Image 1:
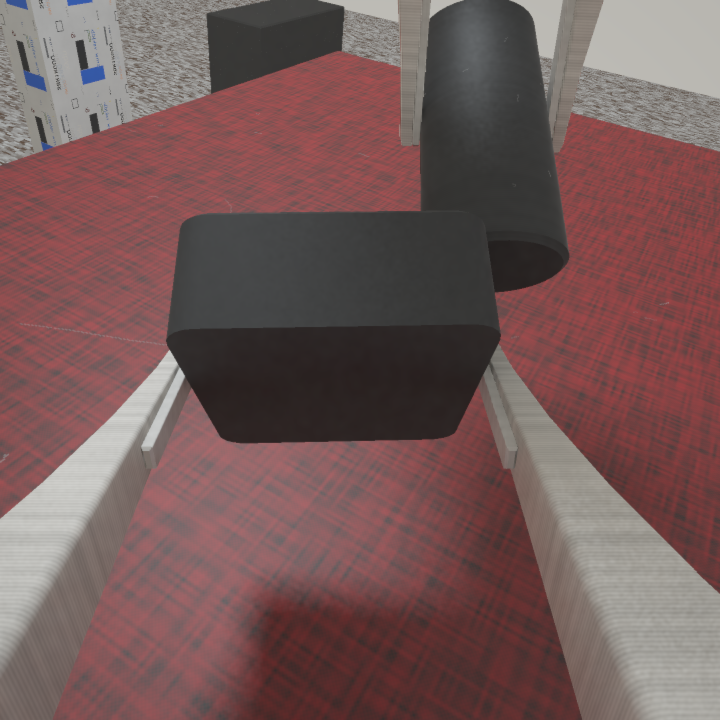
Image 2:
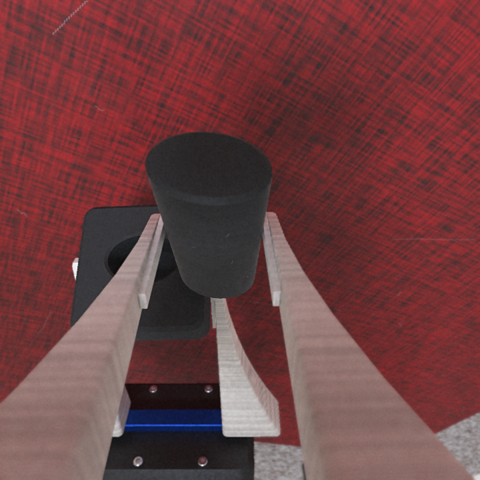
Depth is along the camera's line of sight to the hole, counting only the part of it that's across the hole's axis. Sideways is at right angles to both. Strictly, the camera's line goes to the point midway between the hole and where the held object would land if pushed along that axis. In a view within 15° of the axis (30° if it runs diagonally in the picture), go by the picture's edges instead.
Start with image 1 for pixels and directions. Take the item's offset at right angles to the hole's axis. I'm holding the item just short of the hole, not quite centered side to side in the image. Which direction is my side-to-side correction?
Leftward.

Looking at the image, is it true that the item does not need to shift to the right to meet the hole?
Yes

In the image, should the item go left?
Yes

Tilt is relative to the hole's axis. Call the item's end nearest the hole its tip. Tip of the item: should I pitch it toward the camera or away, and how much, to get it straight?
Away, 3°

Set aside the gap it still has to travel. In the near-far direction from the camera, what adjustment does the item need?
Move it farther from the camera.

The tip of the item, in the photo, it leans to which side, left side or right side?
left

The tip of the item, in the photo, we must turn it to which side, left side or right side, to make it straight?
right

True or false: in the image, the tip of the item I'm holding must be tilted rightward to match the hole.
True
